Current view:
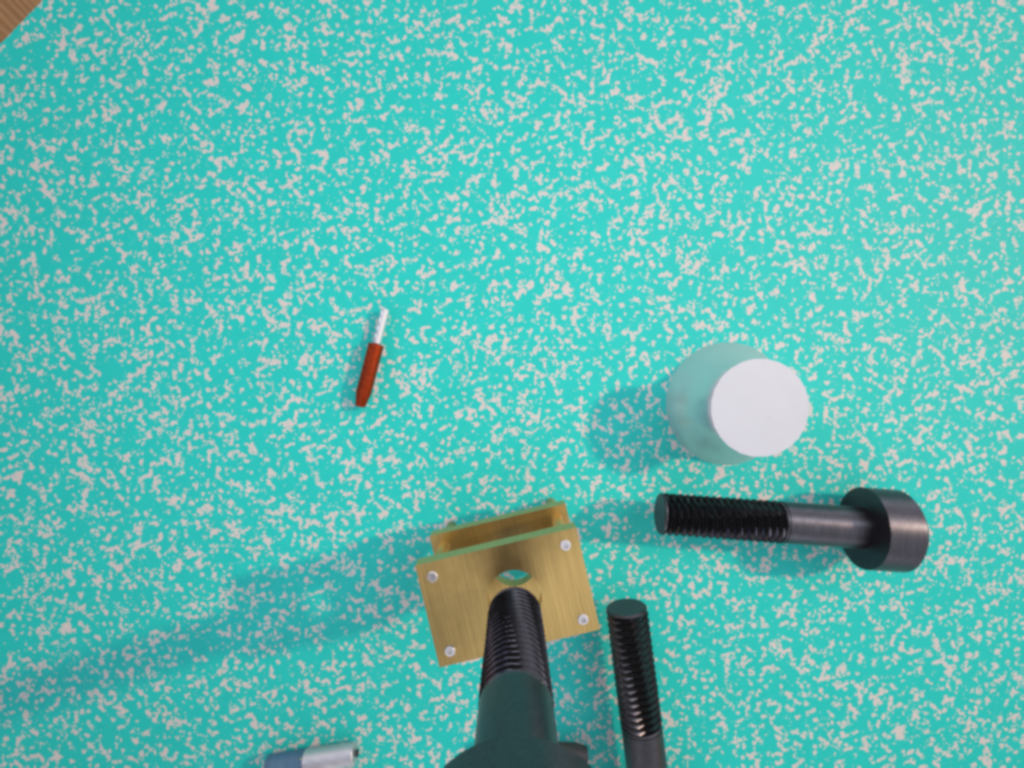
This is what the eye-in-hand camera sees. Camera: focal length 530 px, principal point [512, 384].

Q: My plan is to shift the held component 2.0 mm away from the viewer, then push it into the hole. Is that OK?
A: No. That move goes the wrong way. Move the held component 2.0 mm toward the viewer. Then slide it straight in.
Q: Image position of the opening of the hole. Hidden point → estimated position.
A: [514, 597]
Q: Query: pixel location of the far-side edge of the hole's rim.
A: [515, 624]
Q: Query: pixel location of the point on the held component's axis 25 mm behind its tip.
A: [515, 646]
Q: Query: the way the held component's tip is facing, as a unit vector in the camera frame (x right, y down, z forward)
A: [0.00, 0.00, 1.00]
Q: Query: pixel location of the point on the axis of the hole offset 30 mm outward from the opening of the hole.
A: [515, 636]
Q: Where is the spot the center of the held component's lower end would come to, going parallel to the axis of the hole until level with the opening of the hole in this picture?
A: [514, 602]
